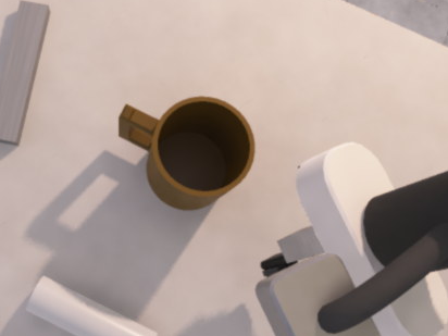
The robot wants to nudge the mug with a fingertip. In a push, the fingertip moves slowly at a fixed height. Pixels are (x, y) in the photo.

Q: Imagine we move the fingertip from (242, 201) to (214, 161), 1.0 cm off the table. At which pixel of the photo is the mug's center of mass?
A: (186, 156)

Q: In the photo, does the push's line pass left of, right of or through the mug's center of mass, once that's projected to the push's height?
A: Right of it

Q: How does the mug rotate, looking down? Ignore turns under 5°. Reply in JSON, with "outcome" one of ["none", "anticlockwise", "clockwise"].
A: {"outcome": "anticlockwise"}
